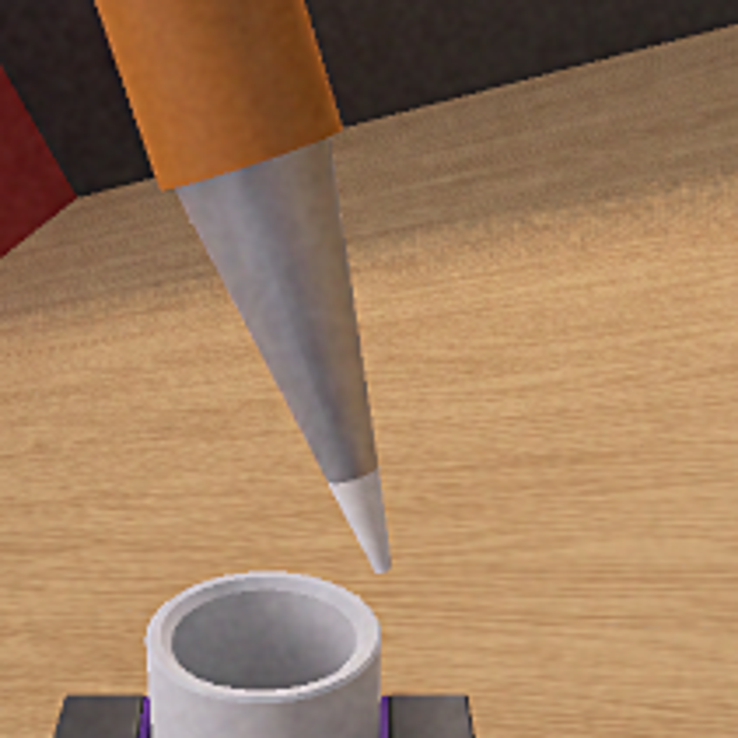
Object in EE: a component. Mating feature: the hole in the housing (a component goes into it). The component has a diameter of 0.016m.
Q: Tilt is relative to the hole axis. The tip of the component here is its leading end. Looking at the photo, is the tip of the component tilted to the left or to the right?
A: To the right.
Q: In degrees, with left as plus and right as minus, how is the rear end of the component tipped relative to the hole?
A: +18°
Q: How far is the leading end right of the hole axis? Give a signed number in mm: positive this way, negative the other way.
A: 11.0
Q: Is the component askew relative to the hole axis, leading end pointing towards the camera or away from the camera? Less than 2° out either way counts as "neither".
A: towards
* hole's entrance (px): (264, 630)
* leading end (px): (383, 569)
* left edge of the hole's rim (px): (170, 630)
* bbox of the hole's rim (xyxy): [170, 581, 357, 684]
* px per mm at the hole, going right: 10.8
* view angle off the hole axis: 57°
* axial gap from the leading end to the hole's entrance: 6.7 mm
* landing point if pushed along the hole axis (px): (382, 630)
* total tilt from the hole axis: 22°
